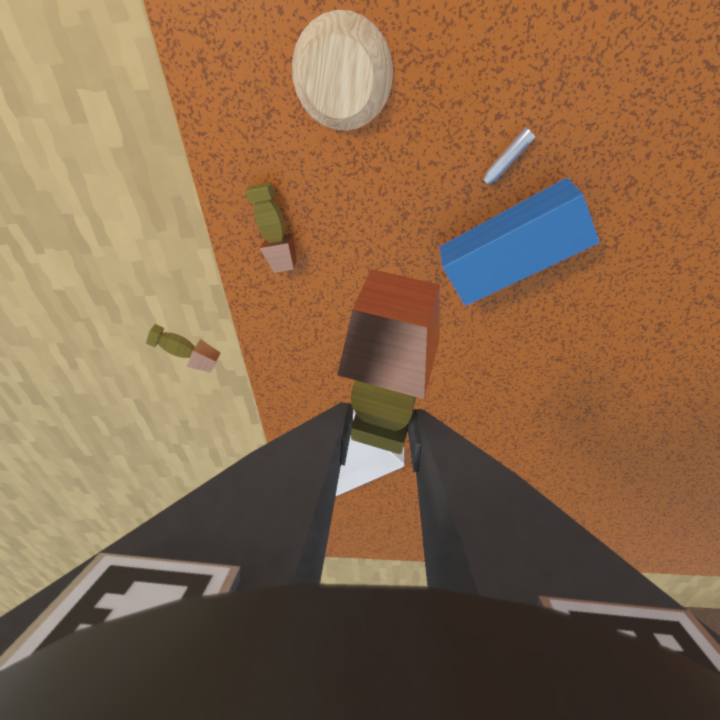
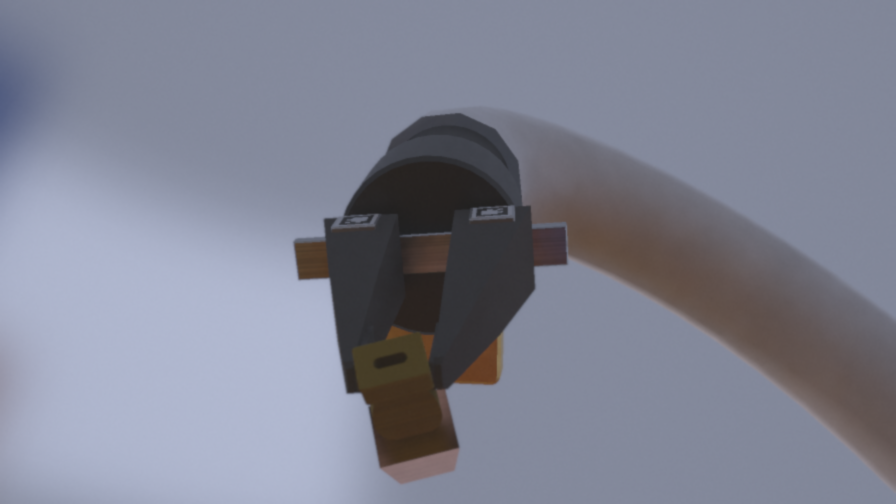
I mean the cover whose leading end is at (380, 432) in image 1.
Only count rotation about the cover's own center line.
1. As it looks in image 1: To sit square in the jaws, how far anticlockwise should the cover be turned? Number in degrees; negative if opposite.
13
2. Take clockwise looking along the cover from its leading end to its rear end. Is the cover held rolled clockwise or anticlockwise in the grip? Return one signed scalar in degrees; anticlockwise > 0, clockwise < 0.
13
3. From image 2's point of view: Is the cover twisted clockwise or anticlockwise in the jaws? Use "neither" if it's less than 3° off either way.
Anticlockwise
